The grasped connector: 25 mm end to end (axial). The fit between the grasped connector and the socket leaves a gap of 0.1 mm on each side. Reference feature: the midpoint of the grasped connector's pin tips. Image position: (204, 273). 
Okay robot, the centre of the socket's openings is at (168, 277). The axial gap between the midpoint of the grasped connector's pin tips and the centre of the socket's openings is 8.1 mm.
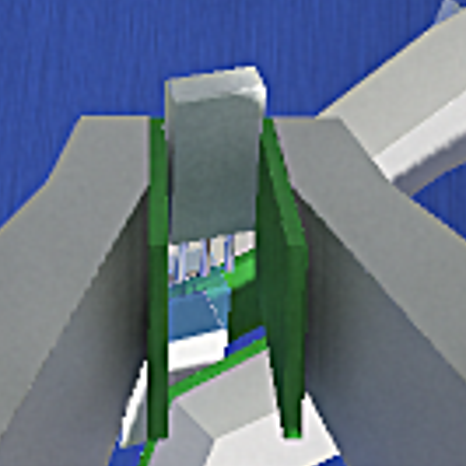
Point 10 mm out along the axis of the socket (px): (173, 212)
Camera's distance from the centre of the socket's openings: 19.3 cm
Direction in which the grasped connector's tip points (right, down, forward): [-0.03, 0.77, 0.63]
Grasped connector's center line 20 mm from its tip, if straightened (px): (216, 129)
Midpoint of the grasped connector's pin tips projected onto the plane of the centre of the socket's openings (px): (199, 325)

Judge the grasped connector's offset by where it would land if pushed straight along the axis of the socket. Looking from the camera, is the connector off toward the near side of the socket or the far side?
Near side

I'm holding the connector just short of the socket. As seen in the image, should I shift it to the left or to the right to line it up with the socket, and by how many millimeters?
To the left, 4 mm

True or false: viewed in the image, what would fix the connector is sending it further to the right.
False

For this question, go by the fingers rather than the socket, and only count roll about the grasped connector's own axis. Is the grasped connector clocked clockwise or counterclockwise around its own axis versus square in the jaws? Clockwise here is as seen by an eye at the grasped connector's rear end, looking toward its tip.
Counterclockwise

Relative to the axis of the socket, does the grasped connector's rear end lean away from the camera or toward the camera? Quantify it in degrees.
Away, 3°

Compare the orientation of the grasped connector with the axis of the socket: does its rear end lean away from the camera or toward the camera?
Away

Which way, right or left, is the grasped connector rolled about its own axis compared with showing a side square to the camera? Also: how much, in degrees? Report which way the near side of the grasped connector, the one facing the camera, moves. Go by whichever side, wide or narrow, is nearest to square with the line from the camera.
Right, 20°
